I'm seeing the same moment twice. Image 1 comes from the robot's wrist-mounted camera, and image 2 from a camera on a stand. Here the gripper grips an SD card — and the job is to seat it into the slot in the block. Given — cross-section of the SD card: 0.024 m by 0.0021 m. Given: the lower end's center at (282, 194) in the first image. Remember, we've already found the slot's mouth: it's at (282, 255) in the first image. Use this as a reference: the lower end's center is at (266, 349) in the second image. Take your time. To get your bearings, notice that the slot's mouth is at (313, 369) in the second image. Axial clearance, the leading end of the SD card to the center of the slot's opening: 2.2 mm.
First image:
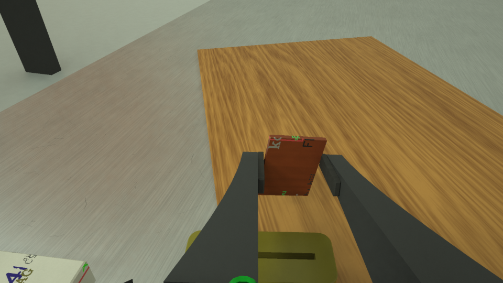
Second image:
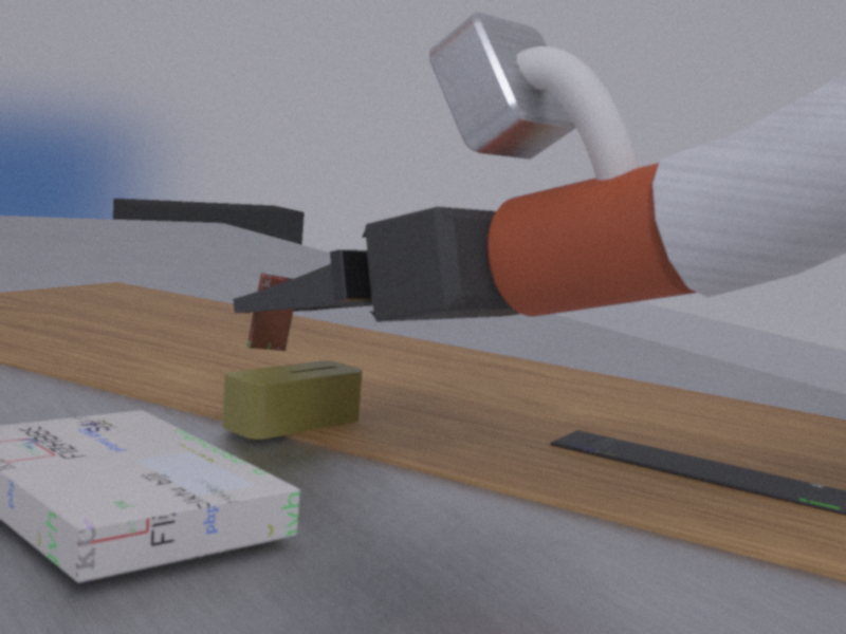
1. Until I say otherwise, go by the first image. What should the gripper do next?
Tilt the SD card's rear end 10° to the left, pivoting on its lower end. Roll it 10° clockwise, as seen from its rear end. Shift the SD card 2 mm to the right and 32 mm toward the viewer. Then guide it straight in.

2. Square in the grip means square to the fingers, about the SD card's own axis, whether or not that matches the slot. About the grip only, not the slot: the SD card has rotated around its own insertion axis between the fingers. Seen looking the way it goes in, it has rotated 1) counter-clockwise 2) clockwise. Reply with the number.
1
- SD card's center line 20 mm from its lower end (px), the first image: (292, 160)
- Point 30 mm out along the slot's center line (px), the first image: (286, 199)
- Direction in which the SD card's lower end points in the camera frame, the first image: [-0.15, 0.81, 0.57]
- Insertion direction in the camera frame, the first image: [0.02, 0.82, 0.57]
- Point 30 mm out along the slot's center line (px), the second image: (319, 297)
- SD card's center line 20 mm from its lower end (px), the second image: (275, 303)
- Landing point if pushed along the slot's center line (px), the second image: (266, 354)
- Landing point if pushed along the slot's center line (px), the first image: (282, 197)

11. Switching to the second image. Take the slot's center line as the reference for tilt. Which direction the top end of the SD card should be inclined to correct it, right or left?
It should be inclined to the left.

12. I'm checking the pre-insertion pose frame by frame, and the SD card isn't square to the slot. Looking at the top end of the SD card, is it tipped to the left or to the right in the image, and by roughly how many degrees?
To the right, about 7°
